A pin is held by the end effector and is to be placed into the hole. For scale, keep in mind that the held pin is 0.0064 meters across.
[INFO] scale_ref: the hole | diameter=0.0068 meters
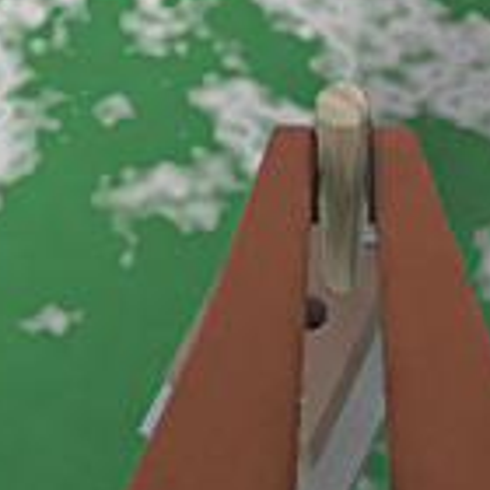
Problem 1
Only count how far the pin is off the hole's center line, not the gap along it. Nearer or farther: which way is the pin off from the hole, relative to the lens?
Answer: Farther
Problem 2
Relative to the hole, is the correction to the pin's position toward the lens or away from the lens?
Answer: Toward the lens
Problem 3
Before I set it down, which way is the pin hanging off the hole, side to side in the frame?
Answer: Right
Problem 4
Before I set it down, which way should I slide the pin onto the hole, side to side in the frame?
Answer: Left
